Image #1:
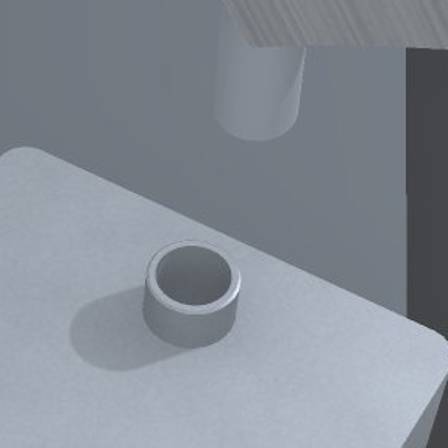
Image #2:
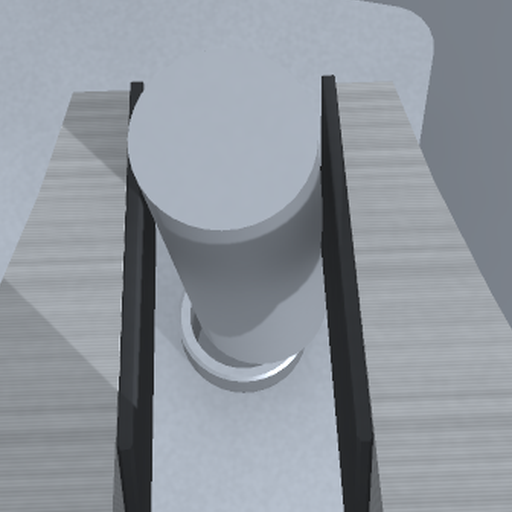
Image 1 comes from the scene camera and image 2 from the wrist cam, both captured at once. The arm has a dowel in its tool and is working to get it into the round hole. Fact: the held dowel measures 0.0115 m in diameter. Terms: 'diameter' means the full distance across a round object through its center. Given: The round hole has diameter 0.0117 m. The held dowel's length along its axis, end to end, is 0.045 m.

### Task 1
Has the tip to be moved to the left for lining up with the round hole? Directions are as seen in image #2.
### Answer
yes
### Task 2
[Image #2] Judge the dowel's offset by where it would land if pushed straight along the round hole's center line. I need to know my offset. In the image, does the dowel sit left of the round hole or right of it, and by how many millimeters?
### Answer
Right of it, 2 mm
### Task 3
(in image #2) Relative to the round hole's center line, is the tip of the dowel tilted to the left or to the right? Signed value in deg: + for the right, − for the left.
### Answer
3.1
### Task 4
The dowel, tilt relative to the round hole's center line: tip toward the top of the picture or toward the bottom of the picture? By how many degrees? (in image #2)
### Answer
1.4° down
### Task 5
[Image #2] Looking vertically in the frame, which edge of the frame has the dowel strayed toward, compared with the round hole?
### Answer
The bottom edge
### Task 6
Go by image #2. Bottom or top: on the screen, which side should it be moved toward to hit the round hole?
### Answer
top
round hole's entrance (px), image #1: (193, 275)
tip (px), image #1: (255, 109)
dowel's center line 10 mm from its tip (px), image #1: (260, 60)
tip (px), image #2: (261, 297)
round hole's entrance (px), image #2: (243, 314)
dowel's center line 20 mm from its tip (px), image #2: (247, 240)
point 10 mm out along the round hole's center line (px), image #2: (242, 297)
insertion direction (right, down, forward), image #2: [0.01, 0.30, 0.95]
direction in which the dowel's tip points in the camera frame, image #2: [0.06, 0.33, 0.94]
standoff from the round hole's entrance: 38 mm
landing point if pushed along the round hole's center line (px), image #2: (260, 363)
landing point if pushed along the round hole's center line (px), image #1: (230, 276)
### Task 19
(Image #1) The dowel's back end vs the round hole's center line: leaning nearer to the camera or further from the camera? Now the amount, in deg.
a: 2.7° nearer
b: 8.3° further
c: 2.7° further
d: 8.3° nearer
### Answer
a
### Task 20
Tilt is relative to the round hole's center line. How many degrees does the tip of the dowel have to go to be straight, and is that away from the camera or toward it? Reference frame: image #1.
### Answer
2.7°, toward the camera
